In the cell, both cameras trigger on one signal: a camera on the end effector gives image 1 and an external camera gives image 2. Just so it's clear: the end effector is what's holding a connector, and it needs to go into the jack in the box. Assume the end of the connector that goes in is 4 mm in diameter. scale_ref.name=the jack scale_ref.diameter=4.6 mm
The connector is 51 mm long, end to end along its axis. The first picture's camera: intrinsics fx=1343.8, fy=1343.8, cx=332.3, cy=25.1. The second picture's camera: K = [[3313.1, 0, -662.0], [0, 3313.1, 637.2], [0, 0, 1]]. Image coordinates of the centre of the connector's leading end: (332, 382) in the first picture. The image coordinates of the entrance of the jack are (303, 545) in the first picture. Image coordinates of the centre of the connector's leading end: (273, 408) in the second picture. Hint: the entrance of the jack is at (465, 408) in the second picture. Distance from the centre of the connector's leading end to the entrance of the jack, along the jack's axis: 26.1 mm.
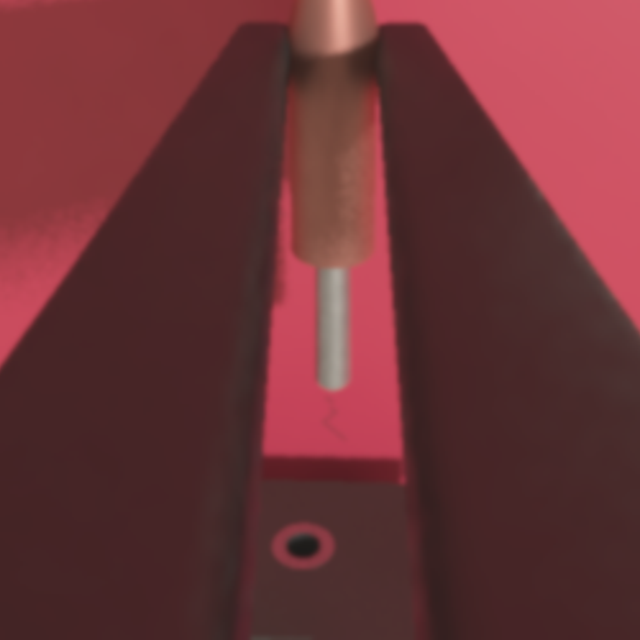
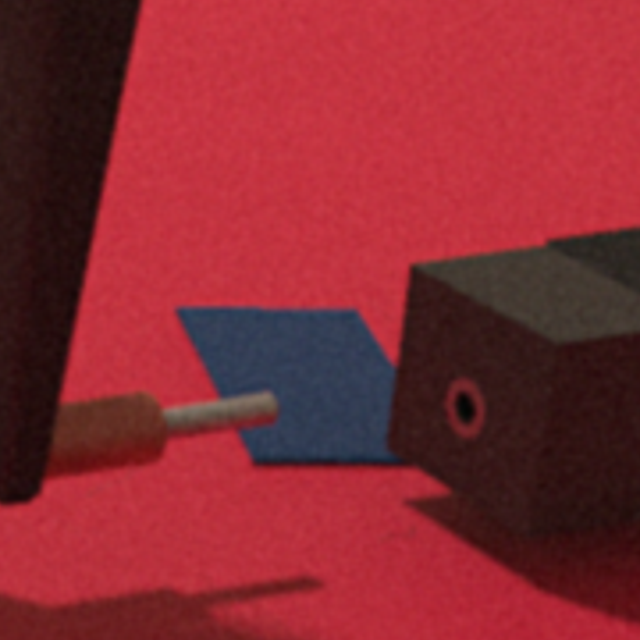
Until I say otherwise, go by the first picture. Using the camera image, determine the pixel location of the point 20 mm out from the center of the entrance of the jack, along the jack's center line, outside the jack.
(301, 413)

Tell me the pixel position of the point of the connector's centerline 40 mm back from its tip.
(332, 62)

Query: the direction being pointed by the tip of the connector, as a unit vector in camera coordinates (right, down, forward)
[0.00, 0.93, 0.37]

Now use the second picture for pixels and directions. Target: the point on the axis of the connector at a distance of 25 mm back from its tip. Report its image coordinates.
(98, 435)

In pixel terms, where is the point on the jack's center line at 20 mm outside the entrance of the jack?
(330, 429)

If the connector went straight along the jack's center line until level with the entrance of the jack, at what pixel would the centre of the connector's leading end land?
(450, 381)

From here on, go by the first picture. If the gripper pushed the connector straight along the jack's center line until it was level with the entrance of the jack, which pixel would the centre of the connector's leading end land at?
(332, 560)

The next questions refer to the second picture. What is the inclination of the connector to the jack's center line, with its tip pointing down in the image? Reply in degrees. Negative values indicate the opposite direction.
0

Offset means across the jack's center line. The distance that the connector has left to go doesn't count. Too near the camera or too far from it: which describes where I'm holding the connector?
Too far from it.
